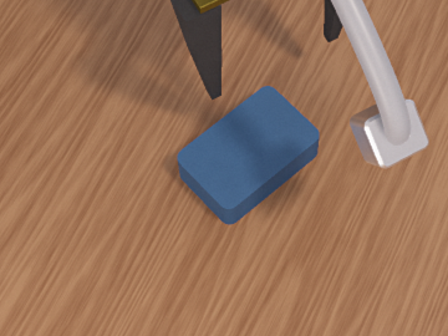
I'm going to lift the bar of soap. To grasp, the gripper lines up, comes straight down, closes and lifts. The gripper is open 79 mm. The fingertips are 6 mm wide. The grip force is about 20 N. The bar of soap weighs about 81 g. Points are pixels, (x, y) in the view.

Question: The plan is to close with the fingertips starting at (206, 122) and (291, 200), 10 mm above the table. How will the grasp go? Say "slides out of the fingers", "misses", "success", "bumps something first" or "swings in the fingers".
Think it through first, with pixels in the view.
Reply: Way in: clear.
The fingers overlap it by 14 mm from their tips.
Width at the pads: 52 mm
Once gripped, the pads press on it head-on.
Weight: about 81 g
Center of mass: (248, 154), 3 mm horizontally from the middle of where it's gripped
The pads can hold that.
Answer: success
